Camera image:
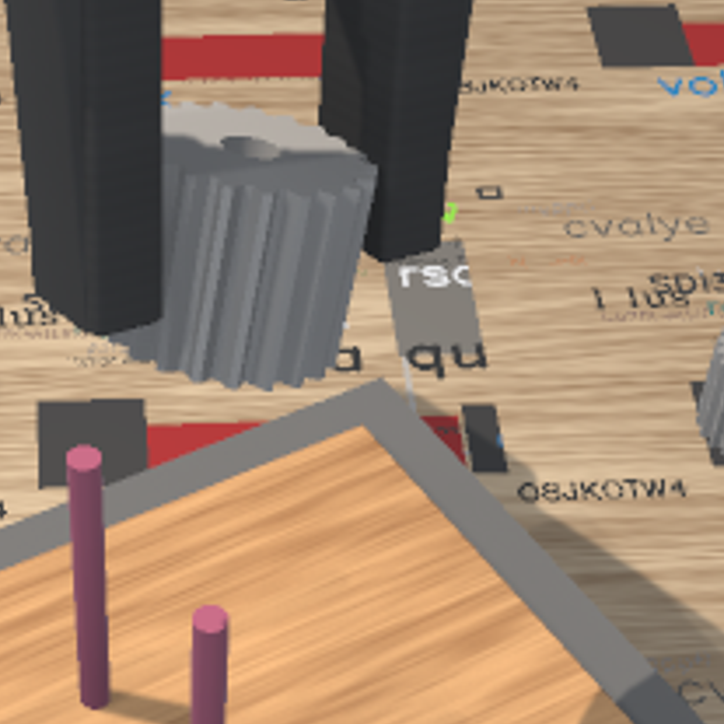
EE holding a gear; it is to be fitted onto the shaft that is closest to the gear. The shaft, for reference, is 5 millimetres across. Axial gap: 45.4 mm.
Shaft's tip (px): x=210, y=618
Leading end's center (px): x=218, y=336
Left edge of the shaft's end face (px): x=191, y=618
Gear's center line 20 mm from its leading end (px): x=250, y=152
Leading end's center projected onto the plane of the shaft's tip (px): x=210, y=622

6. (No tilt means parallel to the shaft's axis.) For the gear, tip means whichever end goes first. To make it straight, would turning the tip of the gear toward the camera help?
No

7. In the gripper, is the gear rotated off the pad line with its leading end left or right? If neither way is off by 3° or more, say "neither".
Left

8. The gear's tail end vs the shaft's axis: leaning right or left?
Right

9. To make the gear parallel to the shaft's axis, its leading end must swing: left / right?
Right
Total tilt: 18°
